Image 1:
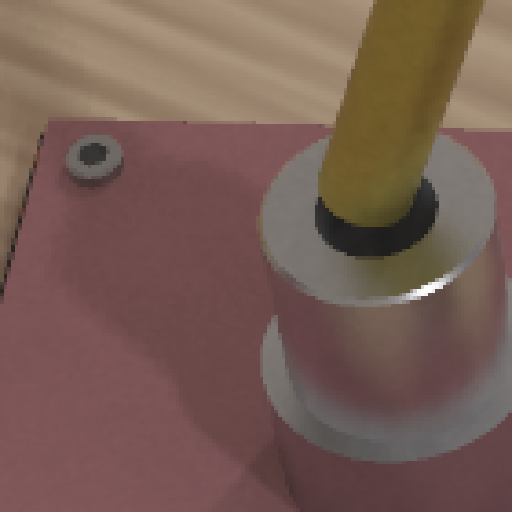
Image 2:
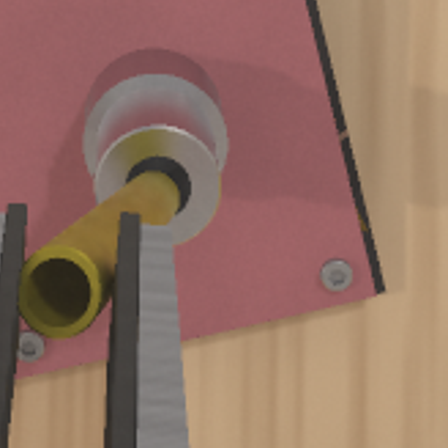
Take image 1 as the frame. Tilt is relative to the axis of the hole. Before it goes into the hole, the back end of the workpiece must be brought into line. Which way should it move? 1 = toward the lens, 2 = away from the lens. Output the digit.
2
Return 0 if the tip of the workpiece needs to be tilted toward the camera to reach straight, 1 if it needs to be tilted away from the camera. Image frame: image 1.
0
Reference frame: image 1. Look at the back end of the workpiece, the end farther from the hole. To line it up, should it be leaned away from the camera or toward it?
Away
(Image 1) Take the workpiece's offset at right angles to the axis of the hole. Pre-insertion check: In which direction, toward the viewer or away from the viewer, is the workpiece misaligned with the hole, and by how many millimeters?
Away from the viewer, 1.1 mm
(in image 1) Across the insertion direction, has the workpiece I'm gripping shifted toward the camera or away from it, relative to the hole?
It has shifted away from the camera.
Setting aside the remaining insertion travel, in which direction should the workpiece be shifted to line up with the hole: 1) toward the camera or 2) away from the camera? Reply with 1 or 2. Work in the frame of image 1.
1
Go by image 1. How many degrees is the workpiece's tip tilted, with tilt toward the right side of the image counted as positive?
-18°
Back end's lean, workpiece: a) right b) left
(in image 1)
a
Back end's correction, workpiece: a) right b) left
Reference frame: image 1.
b
